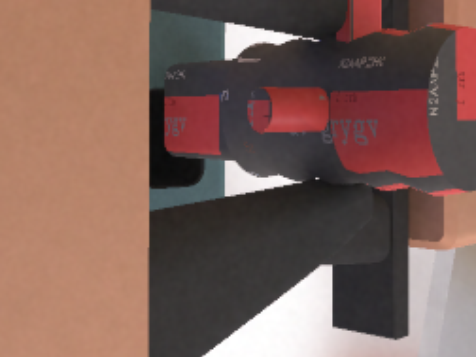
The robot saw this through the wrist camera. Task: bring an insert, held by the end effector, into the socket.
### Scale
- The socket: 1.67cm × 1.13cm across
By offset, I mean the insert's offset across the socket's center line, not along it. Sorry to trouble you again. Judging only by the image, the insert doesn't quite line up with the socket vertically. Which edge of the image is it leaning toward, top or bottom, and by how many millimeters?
Top, 5.0 mm
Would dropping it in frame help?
Yes
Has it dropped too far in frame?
No
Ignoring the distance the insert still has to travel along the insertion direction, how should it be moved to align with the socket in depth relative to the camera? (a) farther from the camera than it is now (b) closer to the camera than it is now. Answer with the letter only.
b
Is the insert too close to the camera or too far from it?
Too far
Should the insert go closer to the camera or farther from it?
Closer
